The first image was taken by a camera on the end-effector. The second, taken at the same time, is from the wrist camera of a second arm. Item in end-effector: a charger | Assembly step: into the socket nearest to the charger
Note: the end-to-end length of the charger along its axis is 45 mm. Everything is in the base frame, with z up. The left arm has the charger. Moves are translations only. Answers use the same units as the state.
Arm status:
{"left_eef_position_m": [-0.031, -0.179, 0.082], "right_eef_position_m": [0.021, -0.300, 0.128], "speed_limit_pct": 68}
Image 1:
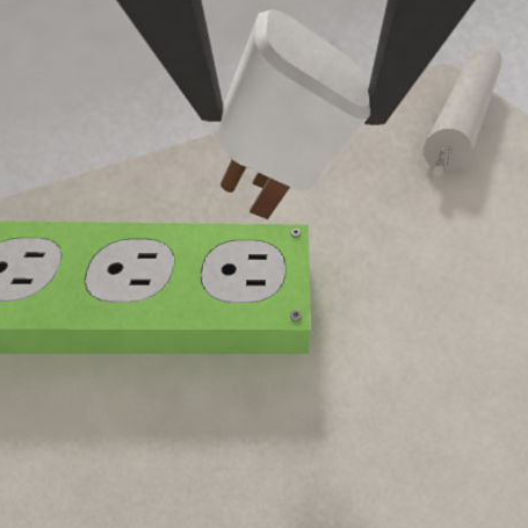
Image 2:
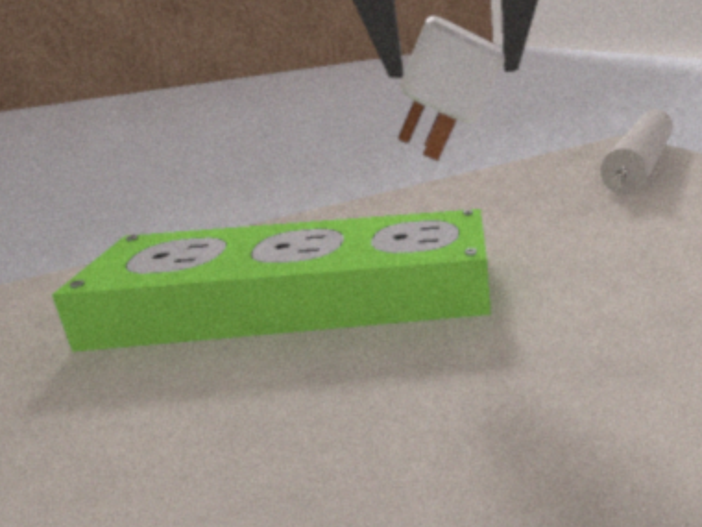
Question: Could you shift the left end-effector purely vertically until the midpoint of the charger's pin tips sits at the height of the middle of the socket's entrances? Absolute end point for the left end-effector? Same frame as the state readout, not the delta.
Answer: [-0.031, -0.179, 0.049]
